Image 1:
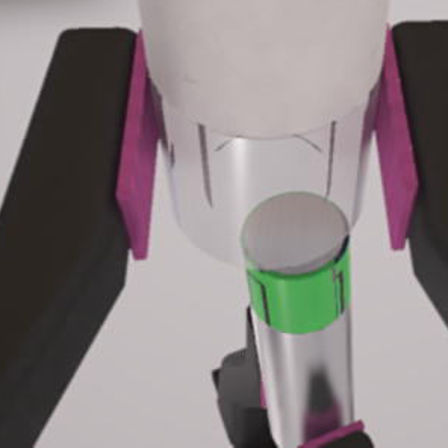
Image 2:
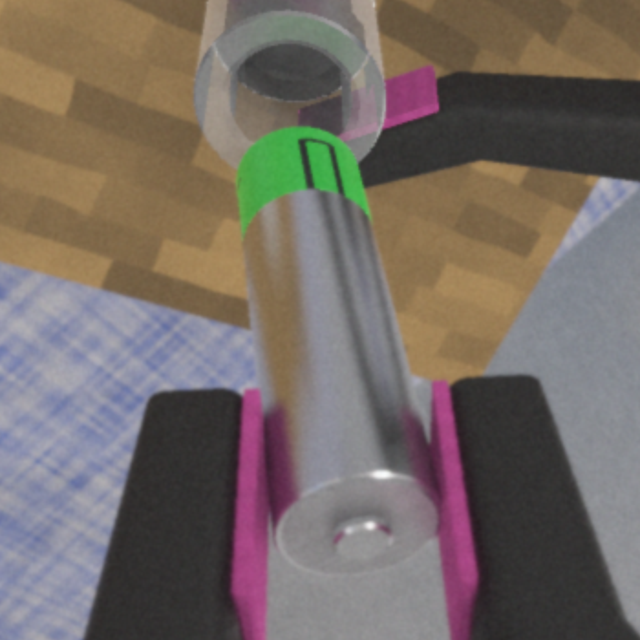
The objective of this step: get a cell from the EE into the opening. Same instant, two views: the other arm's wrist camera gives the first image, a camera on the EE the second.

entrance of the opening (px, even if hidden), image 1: (267, 184)
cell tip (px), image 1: (294, 231)
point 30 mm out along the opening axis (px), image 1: (269, 309)
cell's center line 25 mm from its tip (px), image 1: (304, 337)
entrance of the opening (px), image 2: (290, 106)
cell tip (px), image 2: (298, 179)
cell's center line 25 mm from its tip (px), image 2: (323, 324)
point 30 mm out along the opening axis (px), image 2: (288, 255)
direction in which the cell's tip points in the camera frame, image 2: [-0.18, -0.72, 0.67]
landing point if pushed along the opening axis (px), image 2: (298, 130)
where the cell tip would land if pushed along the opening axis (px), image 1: (296, 180)
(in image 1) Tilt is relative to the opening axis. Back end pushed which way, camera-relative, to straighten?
Away from the camera.
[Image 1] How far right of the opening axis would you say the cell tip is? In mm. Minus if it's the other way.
3.4
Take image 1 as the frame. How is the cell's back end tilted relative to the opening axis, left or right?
right
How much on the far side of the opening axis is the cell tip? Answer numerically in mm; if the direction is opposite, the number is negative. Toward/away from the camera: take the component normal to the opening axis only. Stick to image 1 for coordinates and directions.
0.6
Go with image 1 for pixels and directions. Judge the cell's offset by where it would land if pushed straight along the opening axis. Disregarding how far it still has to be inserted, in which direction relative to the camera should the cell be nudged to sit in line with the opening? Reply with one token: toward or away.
toward
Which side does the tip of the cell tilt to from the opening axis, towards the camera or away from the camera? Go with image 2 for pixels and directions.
towards
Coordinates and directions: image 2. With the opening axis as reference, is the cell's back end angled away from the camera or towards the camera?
away
